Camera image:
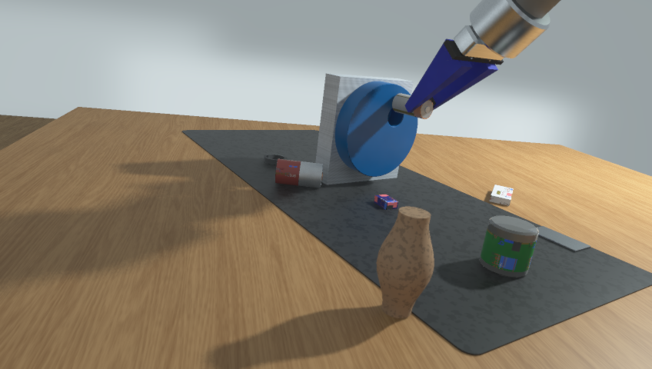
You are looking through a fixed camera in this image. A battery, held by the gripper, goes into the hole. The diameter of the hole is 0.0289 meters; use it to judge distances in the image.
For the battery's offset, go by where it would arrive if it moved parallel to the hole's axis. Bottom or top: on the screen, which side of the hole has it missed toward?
top
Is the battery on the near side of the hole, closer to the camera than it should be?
Yes
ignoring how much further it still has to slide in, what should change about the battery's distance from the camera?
make it farther
